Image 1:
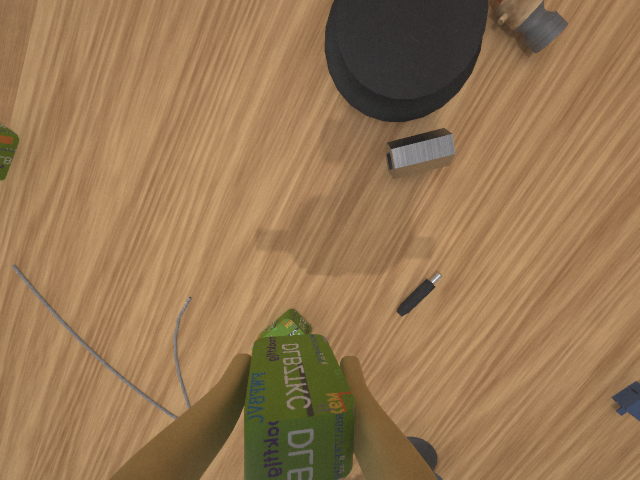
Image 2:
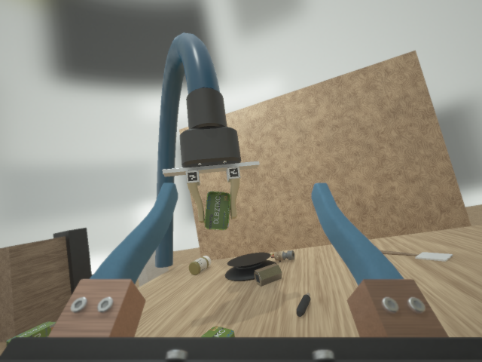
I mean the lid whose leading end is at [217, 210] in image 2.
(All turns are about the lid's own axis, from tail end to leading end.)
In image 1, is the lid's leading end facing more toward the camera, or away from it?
away
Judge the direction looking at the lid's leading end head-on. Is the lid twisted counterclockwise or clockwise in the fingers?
clockwise
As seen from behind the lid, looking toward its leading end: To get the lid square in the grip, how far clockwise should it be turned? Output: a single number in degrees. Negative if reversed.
10.6
